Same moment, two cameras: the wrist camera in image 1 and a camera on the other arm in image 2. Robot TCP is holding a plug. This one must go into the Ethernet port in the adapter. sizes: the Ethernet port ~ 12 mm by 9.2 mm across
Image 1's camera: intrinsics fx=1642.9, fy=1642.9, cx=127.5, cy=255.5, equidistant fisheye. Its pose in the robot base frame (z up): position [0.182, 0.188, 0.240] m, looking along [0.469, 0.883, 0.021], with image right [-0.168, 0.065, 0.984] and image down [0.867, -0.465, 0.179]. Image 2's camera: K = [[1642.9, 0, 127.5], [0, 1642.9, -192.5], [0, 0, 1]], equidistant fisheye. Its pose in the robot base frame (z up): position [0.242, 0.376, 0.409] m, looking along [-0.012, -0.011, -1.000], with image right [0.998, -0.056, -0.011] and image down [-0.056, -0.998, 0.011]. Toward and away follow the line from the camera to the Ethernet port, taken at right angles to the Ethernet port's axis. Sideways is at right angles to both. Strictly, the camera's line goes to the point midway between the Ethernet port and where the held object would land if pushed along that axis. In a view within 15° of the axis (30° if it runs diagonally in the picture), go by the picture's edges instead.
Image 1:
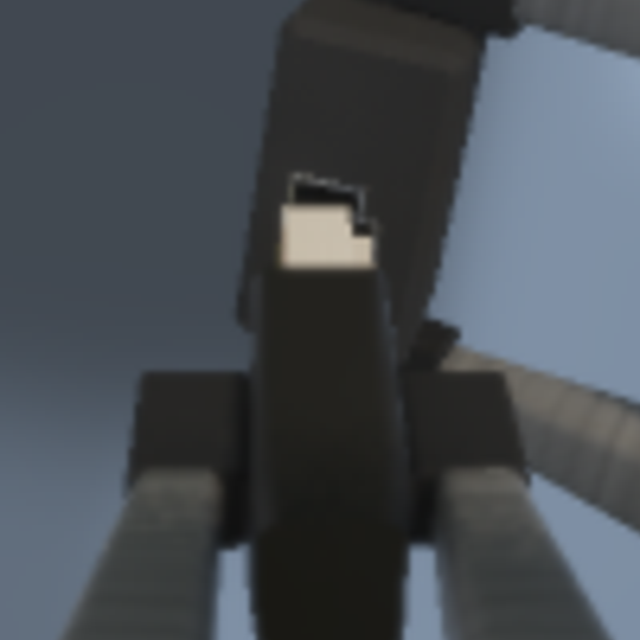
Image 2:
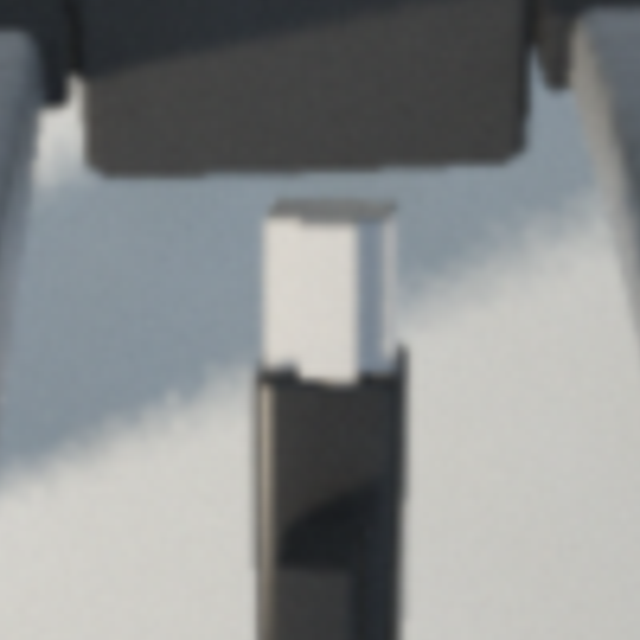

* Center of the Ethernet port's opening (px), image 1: (319, 236)
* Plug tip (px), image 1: (315, 258)
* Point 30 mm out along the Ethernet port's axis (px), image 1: (243, 363)
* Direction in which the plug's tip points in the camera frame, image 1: [0.08, -0.44, 0.89]
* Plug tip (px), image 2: (332, 208)
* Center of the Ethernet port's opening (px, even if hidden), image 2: (350, 115)
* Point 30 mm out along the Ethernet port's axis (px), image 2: (349, 381)
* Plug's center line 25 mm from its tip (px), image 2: (332, 455)
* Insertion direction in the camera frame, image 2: [-0.06, -0.96, -0.29]
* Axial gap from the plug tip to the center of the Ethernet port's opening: 8.9 mm
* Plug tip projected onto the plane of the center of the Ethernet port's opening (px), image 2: (331, 123)
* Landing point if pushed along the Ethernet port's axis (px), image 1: (334, 225)

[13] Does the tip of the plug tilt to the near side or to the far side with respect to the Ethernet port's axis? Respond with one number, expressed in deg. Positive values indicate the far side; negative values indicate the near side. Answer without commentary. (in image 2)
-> +15

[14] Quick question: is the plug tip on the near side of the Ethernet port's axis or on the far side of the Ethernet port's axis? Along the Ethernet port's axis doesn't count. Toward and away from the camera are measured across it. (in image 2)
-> Near side

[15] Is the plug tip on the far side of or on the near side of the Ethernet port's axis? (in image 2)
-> Near side

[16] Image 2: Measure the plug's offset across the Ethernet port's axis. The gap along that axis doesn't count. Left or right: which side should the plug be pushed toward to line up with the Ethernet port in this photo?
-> right

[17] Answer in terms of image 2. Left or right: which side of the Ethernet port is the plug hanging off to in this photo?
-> left
